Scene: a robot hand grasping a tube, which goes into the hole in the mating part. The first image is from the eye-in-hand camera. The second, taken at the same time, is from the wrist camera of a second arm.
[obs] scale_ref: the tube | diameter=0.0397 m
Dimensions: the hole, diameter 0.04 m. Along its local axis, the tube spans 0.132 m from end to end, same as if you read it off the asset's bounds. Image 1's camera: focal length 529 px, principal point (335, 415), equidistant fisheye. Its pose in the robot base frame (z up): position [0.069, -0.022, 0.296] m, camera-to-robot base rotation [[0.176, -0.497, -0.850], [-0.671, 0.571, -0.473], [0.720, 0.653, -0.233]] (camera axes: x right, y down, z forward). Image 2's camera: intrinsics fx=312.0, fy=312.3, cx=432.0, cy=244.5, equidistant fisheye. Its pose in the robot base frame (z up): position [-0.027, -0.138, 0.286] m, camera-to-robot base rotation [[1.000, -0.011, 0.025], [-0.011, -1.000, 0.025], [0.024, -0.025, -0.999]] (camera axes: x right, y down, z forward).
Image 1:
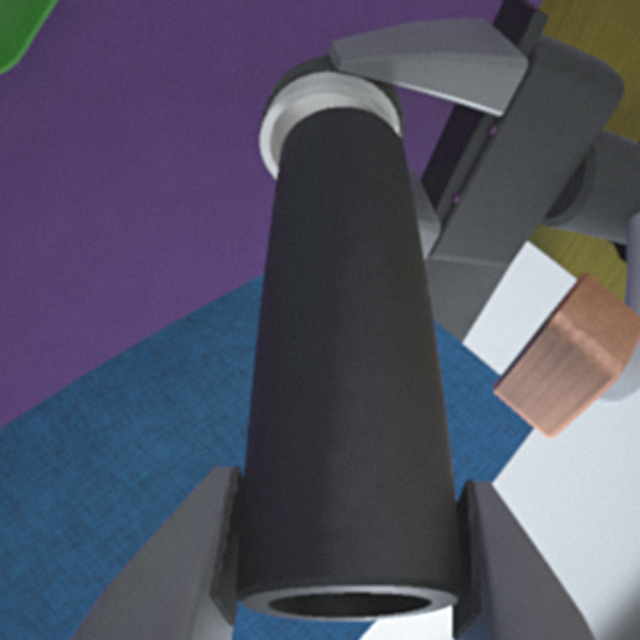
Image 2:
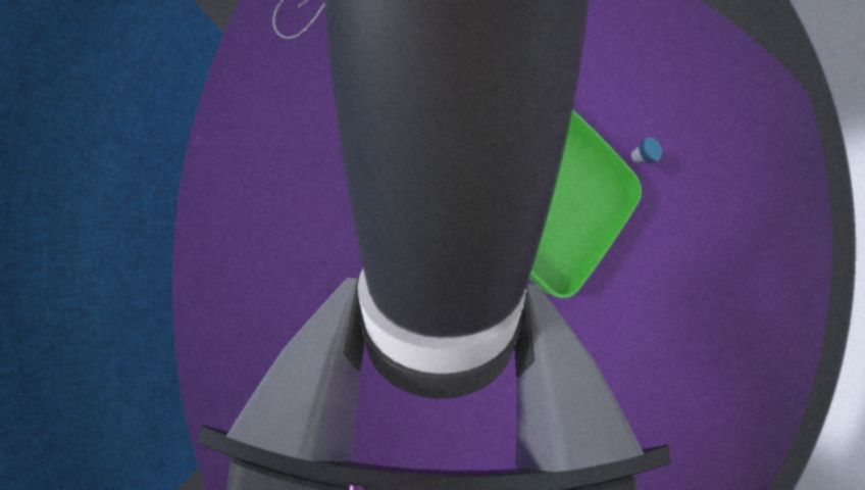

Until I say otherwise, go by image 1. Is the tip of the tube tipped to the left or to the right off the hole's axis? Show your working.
Tip at (342, 160)
50 mm back along its center line: (344, 266)
If it were straight, that would be at (329, 263)
The difference has a component of 15.7 px to the right
At about 4.0 px/mm, that's 15.7 / 4.0 = 3.9 mm
Its back end leans asin(3.9 / 50) = 4° that way, so its tip points to the left
So: Left

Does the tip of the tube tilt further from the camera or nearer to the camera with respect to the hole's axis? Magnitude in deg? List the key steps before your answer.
If it were straight, the tube would be seen about 31° from end-on
It's seen about 32° from end-on
Its back end leans 32 - 31 = 1° further from the camera, so its tip points nearer to the camera
So: 1° nearer
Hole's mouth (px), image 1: (329, 147)
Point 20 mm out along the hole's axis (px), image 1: (324, 179)
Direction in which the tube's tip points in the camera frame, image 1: [0.00, -0.87, 0.50]
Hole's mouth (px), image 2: (442, 278)
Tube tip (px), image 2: (446, 268)
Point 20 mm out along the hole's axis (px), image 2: (444, 216)
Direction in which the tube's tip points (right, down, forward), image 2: [0.00, 0.75, 0.67]
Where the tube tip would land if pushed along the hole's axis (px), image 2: (445, 290)
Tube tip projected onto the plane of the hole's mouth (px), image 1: (344, 148)
